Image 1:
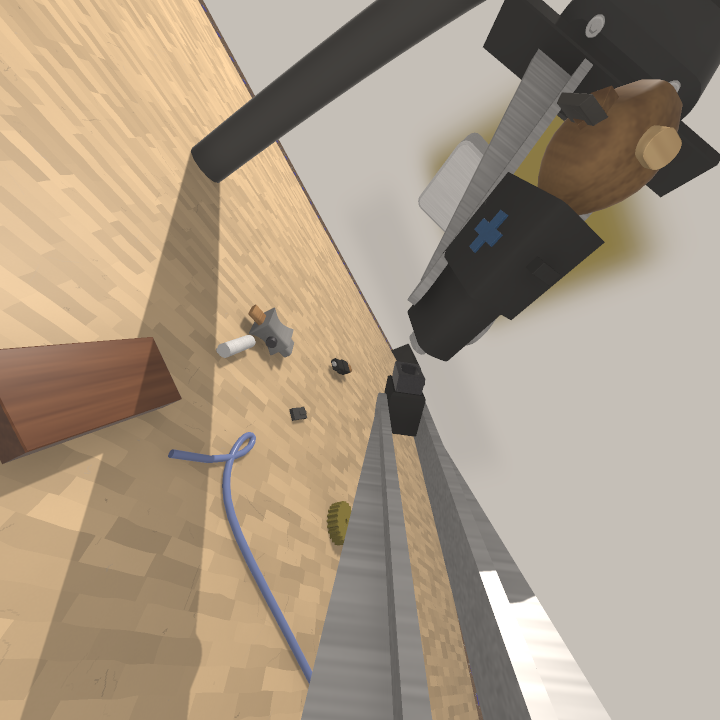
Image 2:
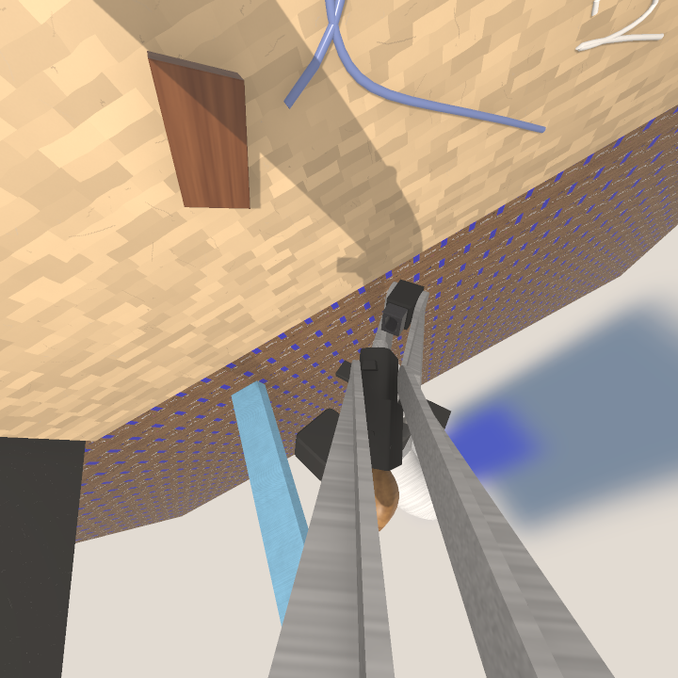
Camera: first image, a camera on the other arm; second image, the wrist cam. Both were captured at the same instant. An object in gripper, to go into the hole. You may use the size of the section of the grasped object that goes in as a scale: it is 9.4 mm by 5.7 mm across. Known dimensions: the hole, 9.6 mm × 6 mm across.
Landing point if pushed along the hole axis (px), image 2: (390, 328)
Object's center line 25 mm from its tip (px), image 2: (377, 399)
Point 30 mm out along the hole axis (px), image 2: (359, 373)
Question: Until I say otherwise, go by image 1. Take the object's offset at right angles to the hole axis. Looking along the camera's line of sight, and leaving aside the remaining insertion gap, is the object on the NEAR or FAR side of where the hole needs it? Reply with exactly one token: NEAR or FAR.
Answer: NEAR
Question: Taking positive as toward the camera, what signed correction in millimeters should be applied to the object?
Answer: -2.3 mm
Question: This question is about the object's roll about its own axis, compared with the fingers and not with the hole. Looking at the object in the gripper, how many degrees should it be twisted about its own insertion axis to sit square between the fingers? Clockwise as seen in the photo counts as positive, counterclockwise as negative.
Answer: 28°
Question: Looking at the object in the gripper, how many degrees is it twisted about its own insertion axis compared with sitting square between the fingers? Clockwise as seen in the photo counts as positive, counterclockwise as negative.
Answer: -28°
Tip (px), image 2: (380, 343)
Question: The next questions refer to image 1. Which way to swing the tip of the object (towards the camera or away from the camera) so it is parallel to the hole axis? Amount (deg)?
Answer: 15° towards
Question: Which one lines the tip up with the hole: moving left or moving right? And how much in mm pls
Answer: 0.5 mm left
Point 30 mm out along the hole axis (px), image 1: (429, 285)
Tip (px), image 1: (416, 344)
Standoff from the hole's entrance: 10.1 mm
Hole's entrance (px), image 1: (409, 368)
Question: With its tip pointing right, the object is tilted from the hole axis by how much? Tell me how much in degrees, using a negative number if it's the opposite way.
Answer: -27
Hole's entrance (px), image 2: (390, 324)
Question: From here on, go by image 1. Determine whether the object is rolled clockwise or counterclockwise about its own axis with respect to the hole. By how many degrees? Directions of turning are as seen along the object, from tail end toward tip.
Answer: 15° counterclockwise
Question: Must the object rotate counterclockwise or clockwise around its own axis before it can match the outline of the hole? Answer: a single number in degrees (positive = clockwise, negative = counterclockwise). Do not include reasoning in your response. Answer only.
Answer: 15
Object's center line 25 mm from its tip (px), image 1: (471, 288)
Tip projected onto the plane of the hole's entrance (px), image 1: (410, 371)
